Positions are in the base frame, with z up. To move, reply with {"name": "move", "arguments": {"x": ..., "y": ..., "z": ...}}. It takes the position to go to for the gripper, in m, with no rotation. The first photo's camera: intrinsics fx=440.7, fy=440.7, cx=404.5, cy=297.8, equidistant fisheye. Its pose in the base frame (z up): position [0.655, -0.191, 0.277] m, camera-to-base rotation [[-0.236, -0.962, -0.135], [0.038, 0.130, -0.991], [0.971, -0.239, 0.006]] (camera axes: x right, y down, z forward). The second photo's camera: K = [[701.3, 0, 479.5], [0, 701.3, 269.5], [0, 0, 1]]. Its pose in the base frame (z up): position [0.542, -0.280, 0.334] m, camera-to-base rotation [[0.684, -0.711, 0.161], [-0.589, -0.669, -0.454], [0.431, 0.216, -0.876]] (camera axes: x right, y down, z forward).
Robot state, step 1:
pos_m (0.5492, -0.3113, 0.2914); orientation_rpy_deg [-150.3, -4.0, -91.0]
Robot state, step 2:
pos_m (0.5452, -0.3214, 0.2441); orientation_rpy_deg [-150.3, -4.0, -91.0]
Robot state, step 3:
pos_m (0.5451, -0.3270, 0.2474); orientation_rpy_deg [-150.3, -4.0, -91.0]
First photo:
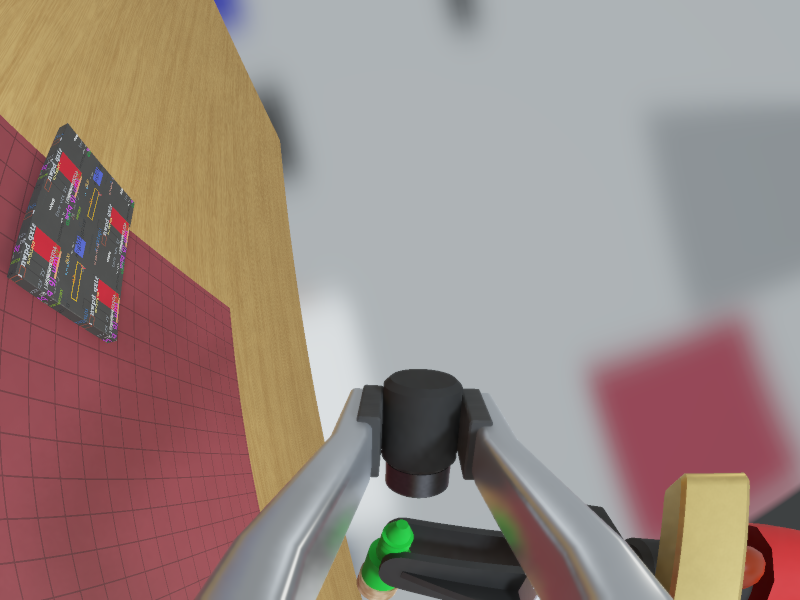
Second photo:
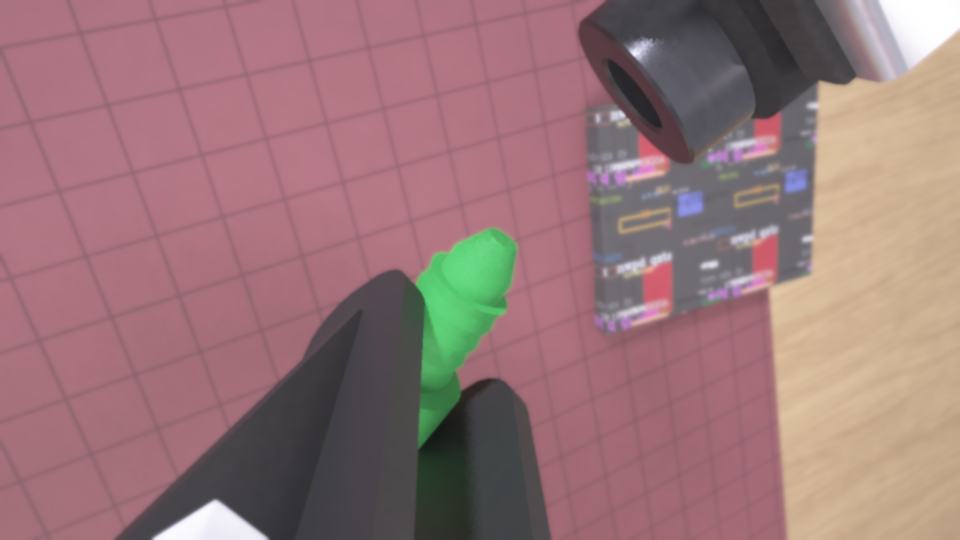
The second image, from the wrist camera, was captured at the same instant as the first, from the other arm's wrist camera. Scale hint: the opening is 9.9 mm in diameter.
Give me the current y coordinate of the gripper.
-0.3270
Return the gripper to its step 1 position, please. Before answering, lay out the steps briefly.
Now at (0.5451, -0.3270, 0.2474)
Move by (0.0041, 0.0157, 0.0440)
x: 0.5451 + 0.0041 = 0.5492
y: -0.3270 + 0.0157 = -0.3113
z: 0.2474 + 0.0440 = 0.2914
Answer: {"name": "move", "arguments": {"x": 0.5492, "y": -0.3113, "z": 0.2914}}
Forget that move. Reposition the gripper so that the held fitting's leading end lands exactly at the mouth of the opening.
{"name": "move", "arguments": {"x": 0.5647, "y": -0.3214, "z": 0.2568}}
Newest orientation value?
[-150.3, -4.0, -91.0]
